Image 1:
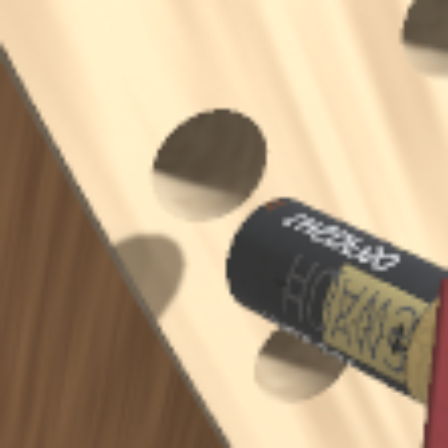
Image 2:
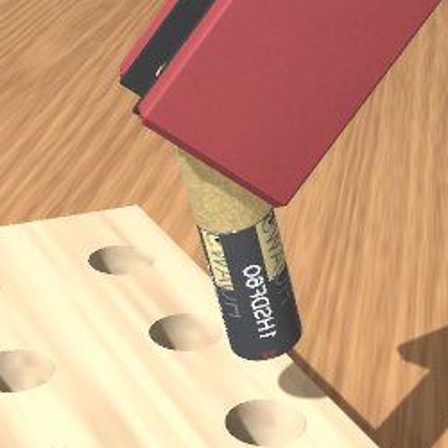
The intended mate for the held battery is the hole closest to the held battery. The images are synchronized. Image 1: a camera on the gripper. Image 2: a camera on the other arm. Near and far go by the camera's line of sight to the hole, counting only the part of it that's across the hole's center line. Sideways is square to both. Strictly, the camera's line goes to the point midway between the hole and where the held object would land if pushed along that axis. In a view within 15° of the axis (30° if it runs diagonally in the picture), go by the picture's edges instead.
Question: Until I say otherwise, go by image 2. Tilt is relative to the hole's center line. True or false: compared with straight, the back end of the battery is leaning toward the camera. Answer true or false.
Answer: true
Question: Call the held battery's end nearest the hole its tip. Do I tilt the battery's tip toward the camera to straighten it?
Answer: Yes.
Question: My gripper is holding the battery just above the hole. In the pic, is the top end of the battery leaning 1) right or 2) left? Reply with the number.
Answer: 2
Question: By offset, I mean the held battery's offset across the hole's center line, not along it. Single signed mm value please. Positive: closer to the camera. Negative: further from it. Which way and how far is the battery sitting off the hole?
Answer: -2.1
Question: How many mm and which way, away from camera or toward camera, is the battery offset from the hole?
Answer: 2.1 mm away from the camera.
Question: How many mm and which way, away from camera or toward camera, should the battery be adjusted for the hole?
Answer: 2.1 mm toward the camera.
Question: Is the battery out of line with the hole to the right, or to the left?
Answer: left
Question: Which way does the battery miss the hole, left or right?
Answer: left
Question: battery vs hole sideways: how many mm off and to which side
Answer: 0.7 mm, left
